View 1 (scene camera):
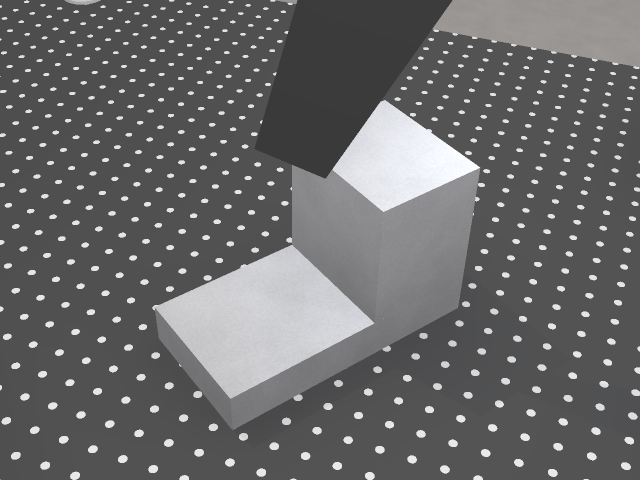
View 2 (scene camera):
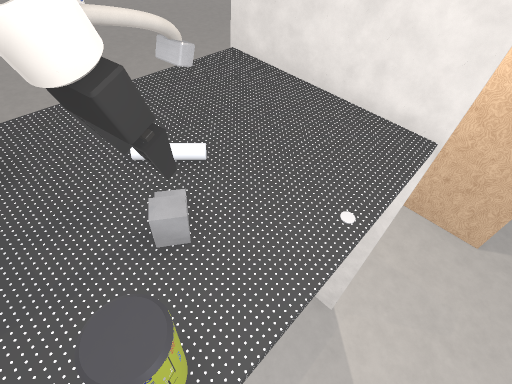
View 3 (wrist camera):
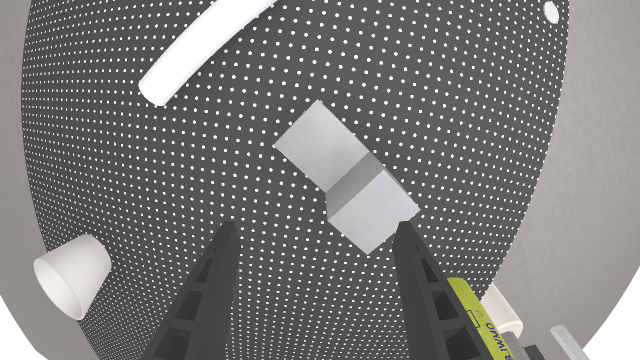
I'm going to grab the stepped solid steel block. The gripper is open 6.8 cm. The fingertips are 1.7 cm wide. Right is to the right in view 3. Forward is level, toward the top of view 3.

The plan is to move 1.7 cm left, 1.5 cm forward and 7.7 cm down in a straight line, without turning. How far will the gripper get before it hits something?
About 4.6 cm
